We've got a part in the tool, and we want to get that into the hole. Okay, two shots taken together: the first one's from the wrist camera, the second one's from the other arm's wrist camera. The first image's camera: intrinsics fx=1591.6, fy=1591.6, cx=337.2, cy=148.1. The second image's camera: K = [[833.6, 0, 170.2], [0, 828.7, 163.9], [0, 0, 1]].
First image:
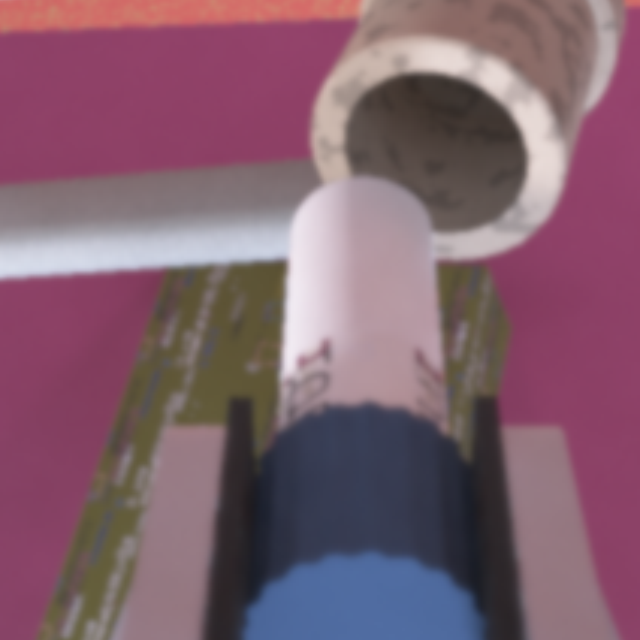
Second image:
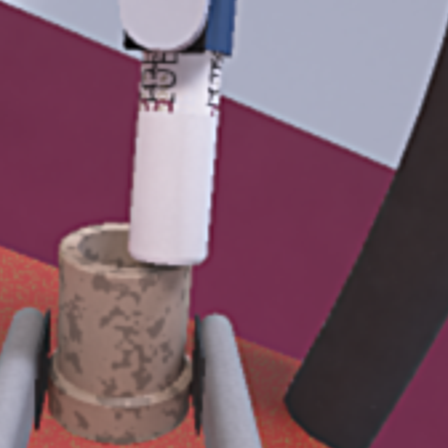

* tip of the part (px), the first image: (362, 230)
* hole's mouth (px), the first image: (434, 154)
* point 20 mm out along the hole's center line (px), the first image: (375, 294)
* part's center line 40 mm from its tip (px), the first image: (363, 571)
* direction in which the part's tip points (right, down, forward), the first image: [0.01, -0.50, 0.86]
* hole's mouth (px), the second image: (126, 247)
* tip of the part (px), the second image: (166, 258)
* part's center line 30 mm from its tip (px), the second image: (181, 65)
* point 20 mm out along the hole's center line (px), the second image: (131, 129)
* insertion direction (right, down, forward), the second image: [-0.06, 0.95, 0.30]
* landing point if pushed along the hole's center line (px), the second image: (166, 267)
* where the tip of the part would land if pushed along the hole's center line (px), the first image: (366, 220)
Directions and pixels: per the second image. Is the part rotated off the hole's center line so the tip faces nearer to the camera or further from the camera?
nearer
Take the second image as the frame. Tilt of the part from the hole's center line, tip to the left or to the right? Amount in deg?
left, 1°
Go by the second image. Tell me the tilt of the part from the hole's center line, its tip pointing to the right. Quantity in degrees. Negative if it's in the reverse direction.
-1
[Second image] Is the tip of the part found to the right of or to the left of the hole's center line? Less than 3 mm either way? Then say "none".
right
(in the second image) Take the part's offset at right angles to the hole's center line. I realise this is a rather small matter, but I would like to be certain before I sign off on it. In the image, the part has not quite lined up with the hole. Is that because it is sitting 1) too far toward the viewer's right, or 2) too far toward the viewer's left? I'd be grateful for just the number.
1
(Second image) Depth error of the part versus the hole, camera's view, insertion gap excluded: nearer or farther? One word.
nearer
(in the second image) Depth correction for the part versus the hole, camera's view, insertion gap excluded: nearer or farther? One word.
farther
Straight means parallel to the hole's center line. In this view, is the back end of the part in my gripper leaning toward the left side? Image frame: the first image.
No
